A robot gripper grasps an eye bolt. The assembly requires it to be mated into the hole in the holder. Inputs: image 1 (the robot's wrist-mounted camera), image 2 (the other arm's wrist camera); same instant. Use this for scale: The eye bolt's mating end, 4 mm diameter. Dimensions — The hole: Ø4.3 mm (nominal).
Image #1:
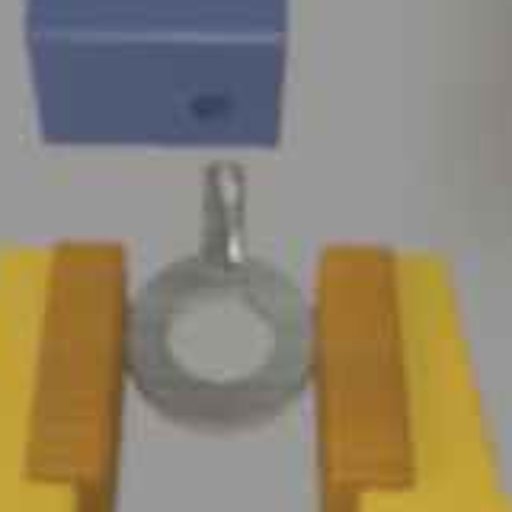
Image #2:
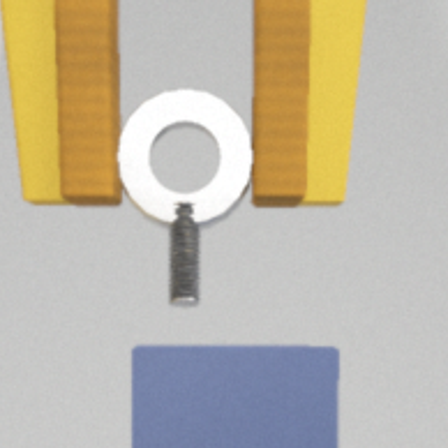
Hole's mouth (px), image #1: [213, 108]
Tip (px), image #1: [223, 170]
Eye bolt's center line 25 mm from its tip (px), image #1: [219, 417]
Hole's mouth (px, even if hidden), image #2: [192, 361]
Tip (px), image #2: [184, 304]
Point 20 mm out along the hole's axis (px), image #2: [193, 199]
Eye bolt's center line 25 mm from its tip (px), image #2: [185, 101]
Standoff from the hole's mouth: 7.0 mm
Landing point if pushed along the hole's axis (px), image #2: [184, 361]
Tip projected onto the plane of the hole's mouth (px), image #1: [224, 108]
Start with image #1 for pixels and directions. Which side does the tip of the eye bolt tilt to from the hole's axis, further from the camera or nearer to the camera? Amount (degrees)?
0°
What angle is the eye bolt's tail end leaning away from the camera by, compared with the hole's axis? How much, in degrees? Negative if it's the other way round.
0
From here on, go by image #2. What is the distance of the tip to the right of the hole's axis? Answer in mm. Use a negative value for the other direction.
-1.1
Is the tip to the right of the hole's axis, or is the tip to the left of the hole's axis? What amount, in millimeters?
Left, 1.1 mm
